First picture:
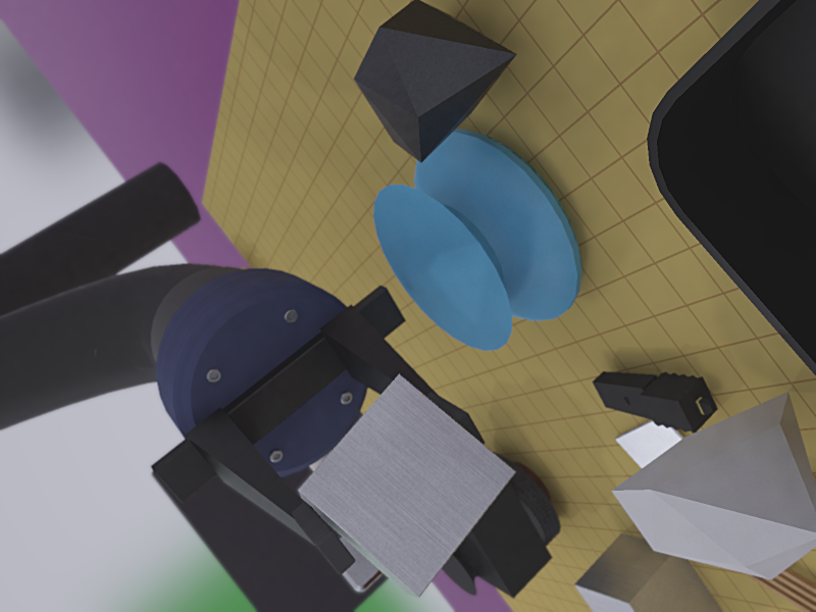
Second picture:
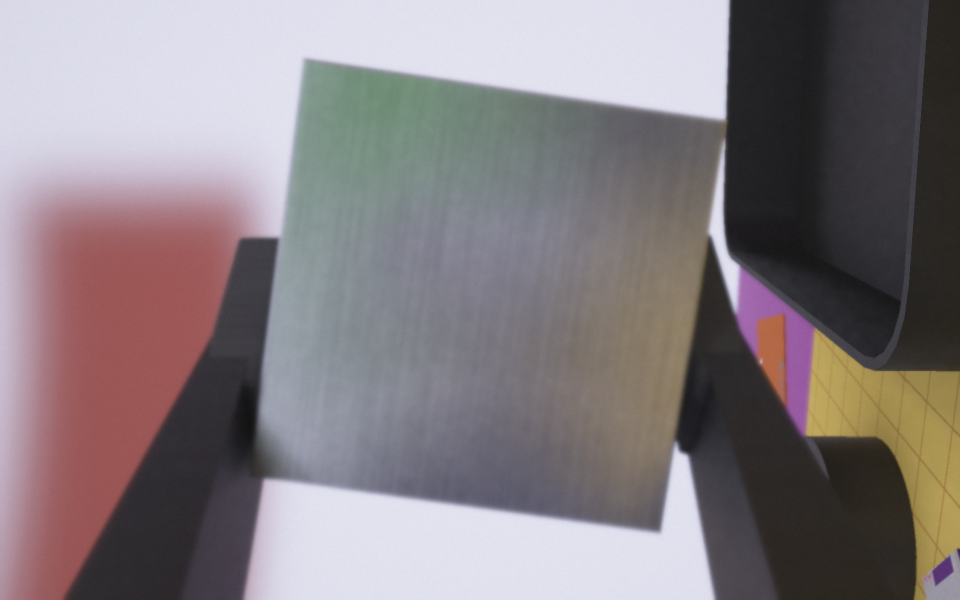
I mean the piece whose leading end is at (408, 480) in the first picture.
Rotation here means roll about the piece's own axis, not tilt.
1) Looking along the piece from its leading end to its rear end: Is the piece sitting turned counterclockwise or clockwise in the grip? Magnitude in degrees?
8.7 deg counterclockwise
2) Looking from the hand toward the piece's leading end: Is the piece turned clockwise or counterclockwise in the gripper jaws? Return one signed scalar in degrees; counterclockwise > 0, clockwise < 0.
-8.7
